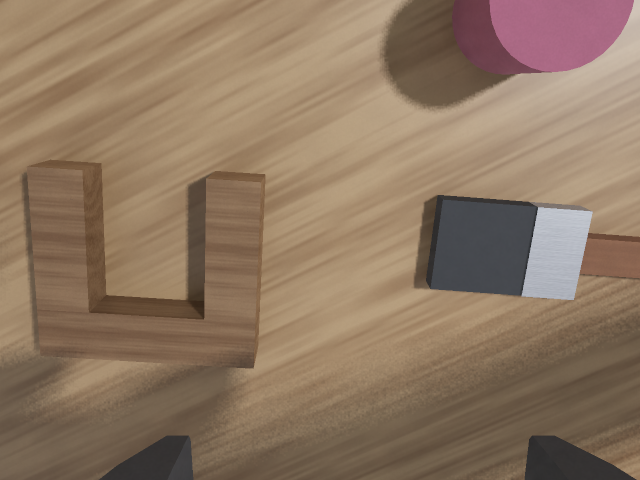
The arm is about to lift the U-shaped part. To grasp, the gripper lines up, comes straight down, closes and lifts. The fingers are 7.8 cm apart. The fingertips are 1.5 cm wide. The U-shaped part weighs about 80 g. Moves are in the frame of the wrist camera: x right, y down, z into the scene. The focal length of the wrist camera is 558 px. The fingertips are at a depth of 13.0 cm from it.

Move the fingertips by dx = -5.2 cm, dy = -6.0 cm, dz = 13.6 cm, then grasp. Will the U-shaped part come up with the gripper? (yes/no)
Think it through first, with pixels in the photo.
Open fingertips: (148, 222) and (311, 222)
Their height above the table: 1.1 cm
Way in: clear.
The fingers overlap it by 1.2 cm from their tips.
Width at the pads: 2.4 cm
Once gripped, the pads press on it head-on.
Weight: about 80 g
Center of mass: (153, 280), 5.1 cm horizontally from the middle of where it's gripped
The pads can hold that.
Answer: yes

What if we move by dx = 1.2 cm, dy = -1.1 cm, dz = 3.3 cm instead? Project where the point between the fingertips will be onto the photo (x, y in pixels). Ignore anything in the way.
(391, 378)

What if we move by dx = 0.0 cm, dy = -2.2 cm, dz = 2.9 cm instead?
(352, 345)
